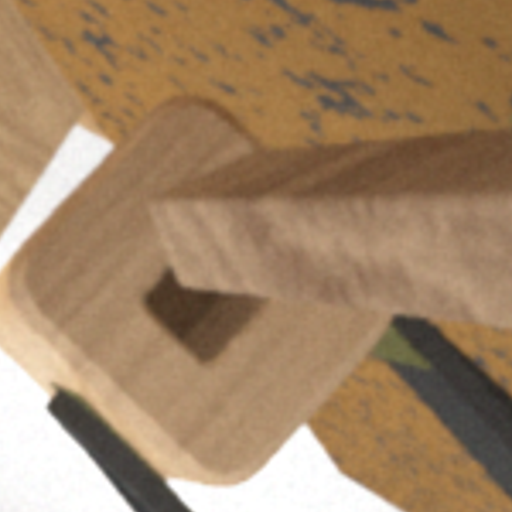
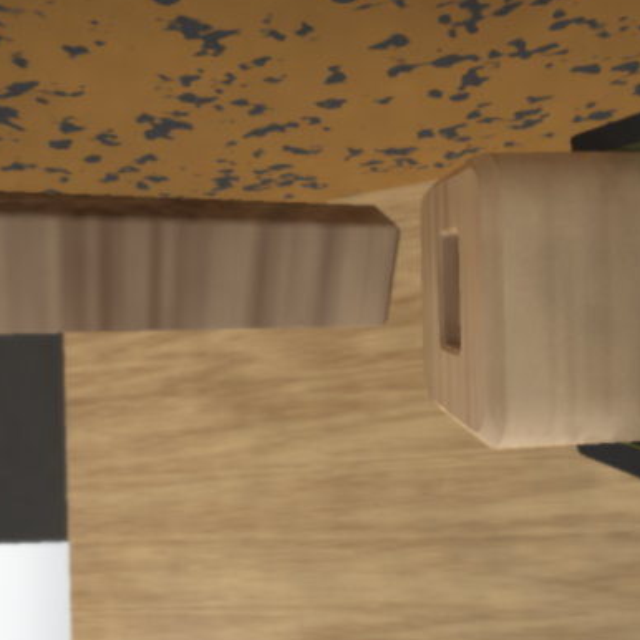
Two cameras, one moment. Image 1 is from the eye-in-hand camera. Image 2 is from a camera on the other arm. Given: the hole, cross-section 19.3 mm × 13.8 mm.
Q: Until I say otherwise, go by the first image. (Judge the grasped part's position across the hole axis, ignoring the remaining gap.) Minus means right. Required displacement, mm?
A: -2 mm

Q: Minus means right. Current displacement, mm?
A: 2 mm

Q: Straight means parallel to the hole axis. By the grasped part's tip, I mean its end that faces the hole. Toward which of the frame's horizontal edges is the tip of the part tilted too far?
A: Toward the top edge

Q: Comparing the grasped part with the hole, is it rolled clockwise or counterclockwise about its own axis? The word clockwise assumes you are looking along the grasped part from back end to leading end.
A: Clockwise

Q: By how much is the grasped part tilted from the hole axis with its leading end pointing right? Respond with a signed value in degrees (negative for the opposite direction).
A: -10.1

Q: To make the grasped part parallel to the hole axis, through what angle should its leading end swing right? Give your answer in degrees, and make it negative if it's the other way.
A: +10.1

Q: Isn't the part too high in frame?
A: Yes

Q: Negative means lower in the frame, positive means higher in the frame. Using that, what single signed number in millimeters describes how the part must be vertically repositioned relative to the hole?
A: -9 mm
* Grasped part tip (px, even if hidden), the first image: [218, 218]
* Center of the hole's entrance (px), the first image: [218, 285]
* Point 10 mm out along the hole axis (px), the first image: [235, 279]
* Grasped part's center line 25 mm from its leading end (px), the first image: [297, 219]
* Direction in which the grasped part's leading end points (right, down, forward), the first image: [-0.32, 0.03, 0.95]
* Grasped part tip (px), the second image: [383, 265]
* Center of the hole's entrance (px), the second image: [448, 291]
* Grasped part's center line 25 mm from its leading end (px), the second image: [243, 263]
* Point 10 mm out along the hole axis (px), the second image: [389, 292]
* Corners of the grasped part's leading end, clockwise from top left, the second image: [379, 211], [400, 230], [387, 319], [368, 295]
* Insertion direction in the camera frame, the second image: [0.99, -0.02, 0.12]
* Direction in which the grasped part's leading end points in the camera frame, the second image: [0.95, 0.00, 0.33]
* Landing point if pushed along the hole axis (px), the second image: [437, 263]
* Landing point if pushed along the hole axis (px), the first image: [203, 226]
